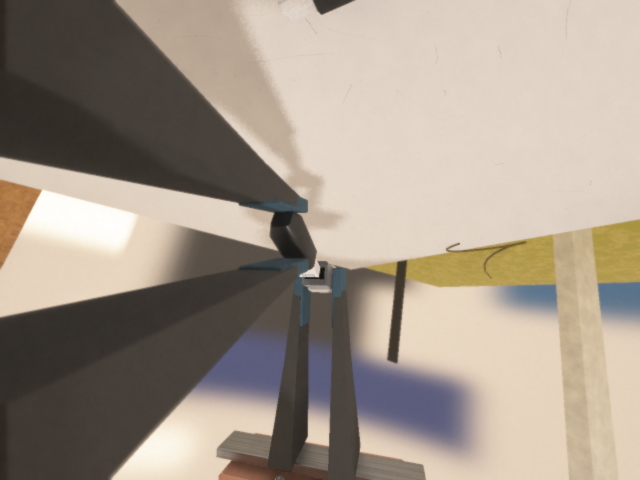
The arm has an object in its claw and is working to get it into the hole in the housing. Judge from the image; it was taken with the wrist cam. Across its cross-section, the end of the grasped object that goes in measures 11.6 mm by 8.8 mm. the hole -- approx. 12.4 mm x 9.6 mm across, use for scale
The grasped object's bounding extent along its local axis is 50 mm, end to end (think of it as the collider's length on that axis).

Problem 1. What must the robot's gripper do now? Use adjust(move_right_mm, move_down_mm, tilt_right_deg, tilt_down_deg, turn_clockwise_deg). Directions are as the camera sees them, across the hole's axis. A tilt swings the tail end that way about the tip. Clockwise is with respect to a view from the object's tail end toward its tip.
adjust(2.1, 0.1, 0, 19, 0)

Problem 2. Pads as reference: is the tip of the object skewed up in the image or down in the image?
Down

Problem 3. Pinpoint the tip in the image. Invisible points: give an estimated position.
(310, 272)

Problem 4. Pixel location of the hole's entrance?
(314, 273)

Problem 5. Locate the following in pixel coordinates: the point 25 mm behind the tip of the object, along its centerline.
(298, 249)

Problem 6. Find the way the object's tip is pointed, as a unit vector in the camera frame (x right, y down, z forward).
[0.22, 0.60, 0.77]

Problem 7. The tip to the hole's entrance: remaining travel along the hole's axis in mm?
2 mm

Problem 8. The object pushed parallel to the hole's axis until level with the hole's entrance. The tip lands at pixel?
(311, 273)

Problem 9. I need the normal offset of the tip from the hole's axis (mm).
2
